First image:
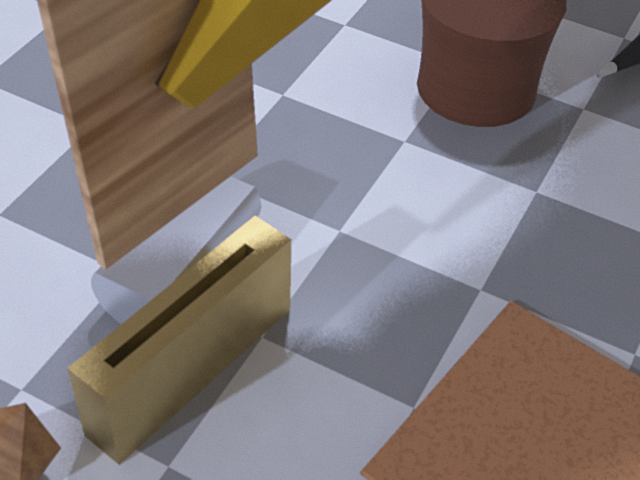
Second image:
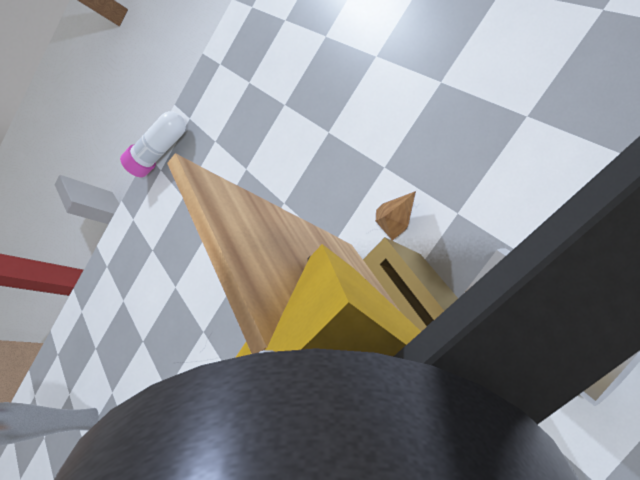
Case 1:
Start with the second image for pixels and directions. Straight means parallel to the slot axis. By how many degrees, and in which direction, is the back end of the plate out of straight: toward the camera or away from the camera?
2.4°, toward the camera
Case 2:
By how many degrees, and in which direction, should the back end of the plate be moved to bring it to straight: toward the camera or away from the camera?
2.4°, away from the camera
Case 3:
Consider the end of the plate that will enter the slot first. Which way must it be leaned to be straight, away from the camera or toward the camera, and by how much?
Toward the camera, 2.4°
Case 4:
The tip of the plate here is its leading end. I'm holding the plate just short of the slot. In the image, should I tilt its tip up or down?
Up
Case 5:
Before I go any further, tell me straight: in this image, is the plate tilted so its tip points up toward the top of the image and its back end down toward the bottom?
No
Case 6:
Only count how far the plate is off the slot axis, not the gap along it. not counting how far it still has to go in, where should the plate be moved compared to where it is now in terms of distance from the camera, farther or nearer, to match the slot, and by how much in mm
farther, 6 mm
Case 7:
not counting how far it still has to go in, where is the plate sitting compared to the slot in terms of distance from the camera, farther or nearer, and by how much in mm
nearer, 6 mm
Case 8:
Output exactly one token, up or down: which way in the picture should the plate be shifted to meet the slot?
up
